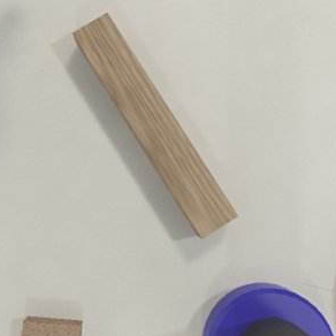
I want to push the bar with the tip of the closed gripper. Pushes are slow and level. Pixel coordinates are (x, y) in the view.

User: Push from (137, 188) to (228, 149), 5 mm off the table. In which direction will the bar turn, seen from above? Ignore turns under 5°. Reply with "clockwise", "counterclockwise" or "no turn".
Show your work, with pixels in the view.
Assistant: In the view, it goes mostly right.
The center of mass is at (152, 125).
The push's line passes below the center of mass.
Pushing right, below the center of mass, turns it counterclockwise.
Answer: counterclockwise
